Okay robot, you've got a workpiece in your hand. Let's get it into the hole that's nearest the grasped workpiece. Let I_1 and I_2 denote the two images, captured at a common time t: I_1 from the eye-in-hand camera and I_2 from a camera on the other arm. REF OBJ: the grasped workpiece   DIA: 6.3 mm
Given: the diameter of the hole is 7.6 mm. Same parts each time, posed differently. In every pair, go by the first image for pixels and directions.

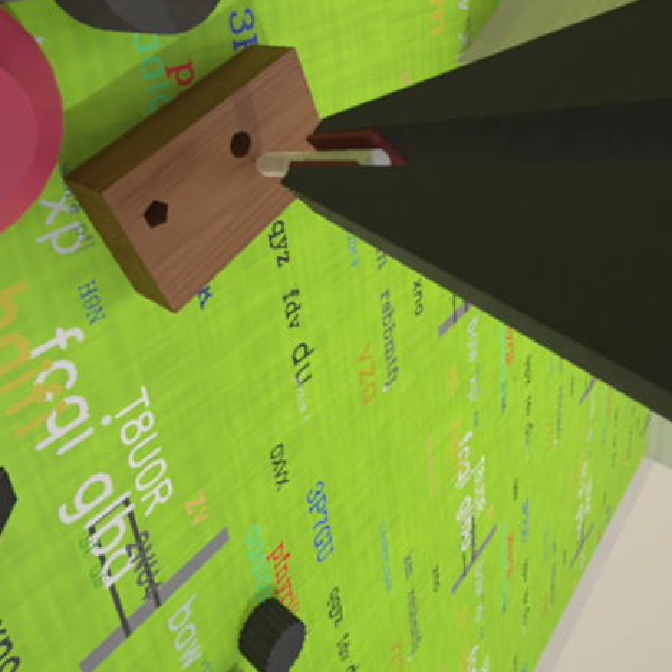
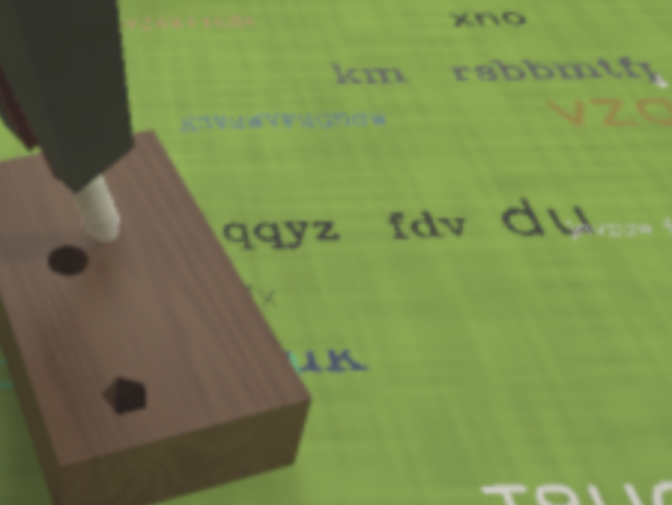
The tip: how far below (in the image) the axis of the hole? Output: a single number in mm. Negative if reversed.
4
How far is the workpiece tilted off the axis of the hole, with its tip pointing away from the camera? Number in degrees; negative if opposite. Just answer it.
17.5
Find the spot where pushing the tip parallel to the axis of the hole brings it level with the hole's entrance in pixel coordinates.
(256, 162)
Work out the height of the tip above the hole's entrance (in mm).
2 mm

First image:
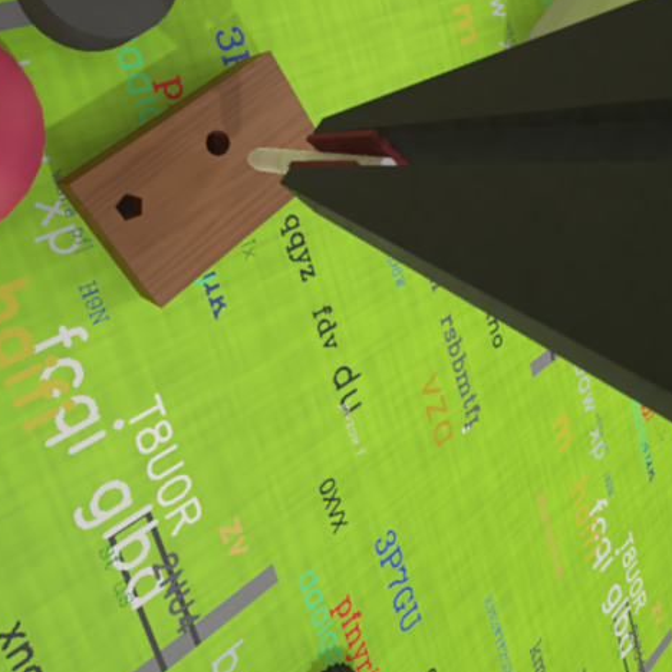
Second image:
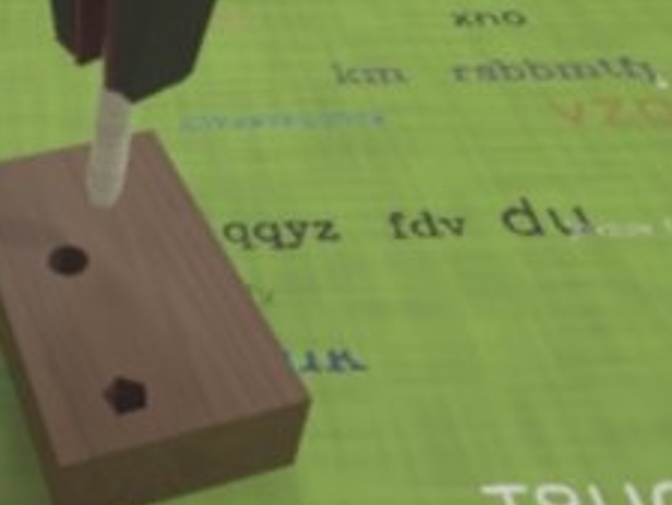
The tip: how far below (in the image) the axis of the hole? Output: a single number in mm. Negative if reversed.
5
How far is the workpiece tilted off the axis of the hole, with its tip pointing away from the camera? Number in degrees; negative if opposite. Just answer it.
-5.4
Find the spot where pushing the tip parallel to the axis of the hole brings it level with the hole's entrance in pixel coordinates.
(237, 158)
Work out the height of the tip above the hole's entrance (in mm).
11 mm

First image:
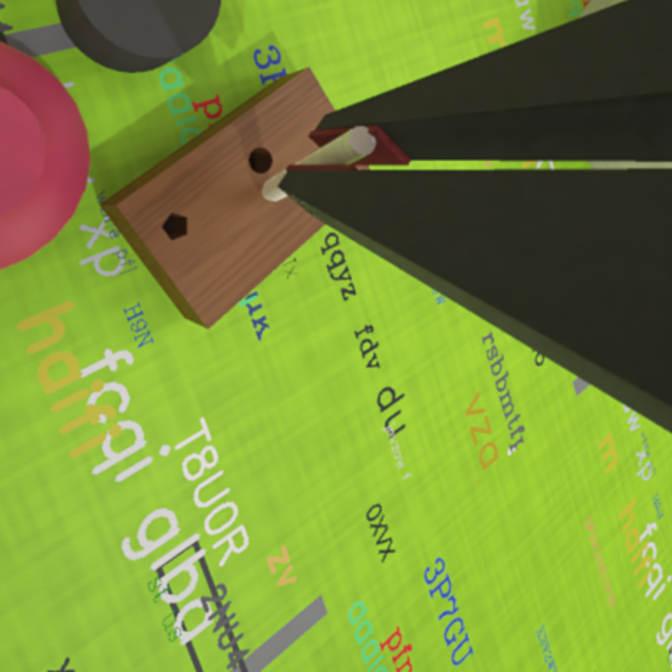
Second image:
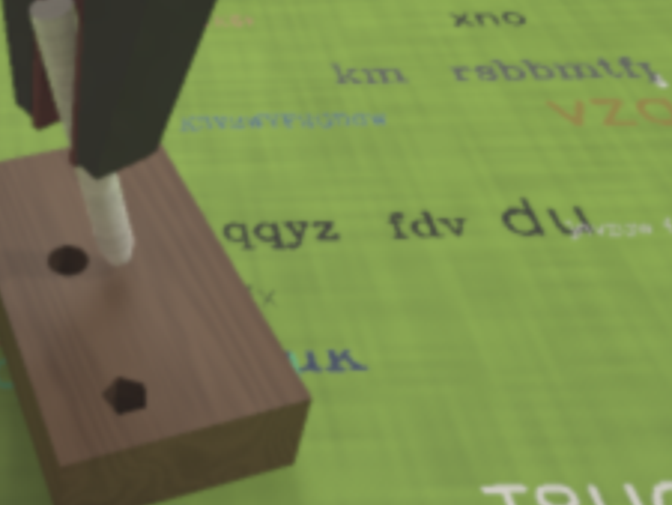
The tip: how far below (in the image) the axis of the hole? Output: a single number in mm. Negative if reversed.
9
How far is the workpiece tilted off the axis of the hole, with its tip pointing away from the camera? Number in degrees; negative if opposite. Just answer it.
3.9
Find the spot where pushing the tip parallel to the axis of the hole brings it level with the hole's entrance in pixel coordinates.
(263, 192)
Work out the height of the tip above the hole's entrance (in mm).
3 mm
